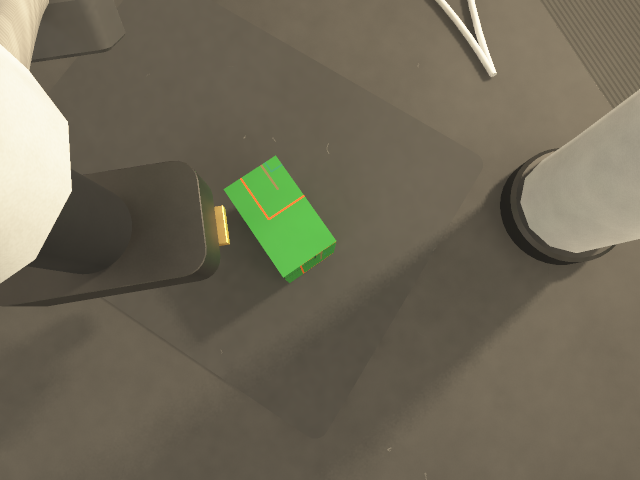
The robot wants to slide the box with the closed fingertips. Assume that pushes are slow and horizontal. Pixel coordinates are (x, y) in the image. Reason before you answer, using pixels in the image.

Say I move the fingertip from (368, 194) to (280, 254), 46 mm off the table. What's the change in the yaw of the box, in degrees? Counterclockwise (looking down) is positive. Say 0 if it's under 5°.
Center of mass: (283, 223)
Looking along the push, its line passes 21 mm left of the center of mass.
Pushing on the left turns it clockwise.
Answer: -54
